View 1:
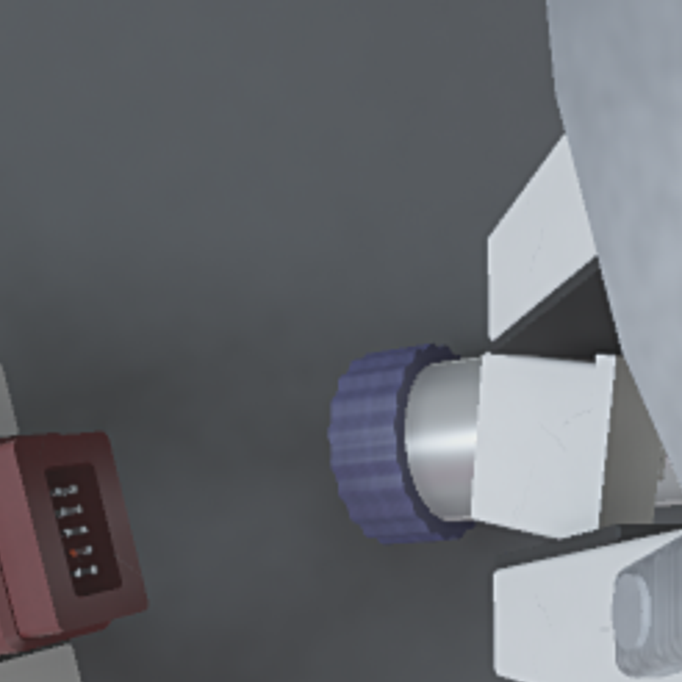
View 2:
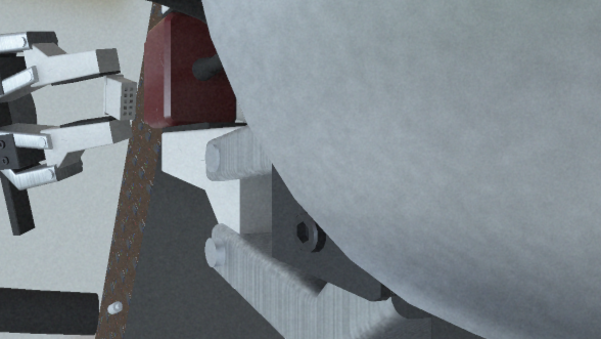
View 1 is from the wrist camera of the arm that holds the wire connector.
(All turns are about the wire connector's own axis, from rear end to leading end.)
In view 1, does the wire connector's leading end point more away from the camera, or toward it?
away

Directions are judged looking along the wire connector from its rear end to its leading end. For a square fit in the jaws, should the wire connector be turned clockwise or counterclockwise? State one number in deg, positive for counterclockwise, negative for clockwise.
-8

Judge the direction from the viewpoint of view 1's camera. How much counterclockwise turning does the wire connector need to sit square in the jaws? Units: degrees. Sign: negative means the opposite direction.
-8

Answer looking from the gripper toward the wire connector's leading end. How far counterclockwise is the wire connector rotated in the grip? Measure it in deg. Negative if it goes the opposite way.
+8
